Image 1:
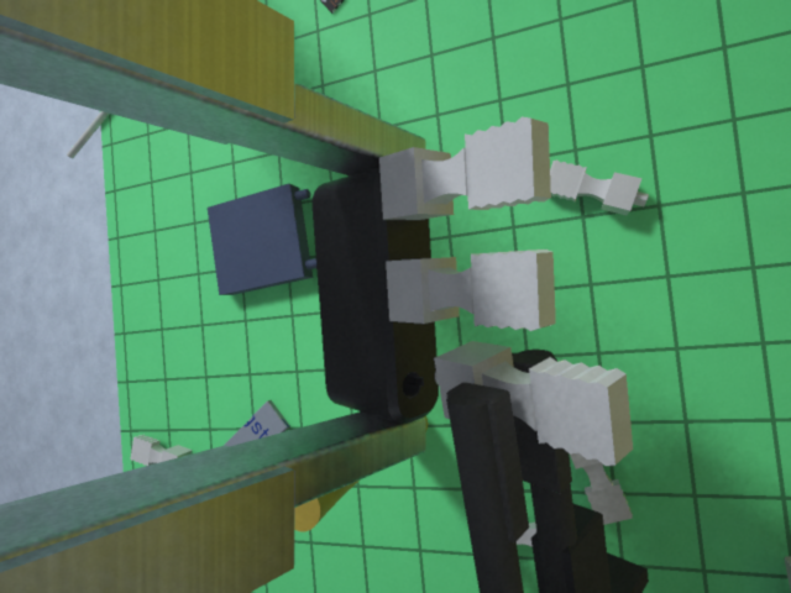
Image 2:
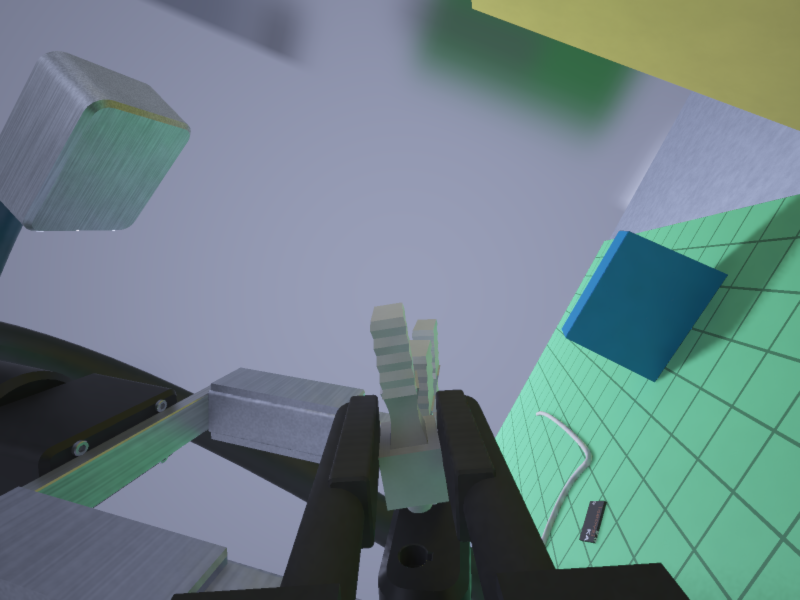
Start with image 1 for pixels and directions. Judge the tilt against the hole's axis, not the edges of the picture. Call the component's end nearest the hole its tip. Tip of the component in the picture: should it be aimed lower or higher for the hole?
lower
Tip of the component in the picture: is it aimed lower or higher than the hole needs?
higher
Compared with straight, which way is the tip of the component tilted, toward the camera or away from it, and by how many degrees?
Away from the camera, 5°
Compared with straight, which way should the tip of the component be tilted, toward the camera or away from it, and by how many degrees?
Toward the camera, 5°
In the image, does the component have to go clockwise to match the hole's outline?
Yes.
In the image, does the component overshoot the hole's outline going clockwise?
No.
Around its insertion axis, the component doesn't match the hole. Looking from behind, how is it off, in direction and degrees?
Counter-clockwise by 9°
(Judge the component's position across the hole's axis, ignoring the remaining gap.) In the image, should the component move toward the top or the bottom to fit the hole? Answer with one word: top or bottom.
bottom
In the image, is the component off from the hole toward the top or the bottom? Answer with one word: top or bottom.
top
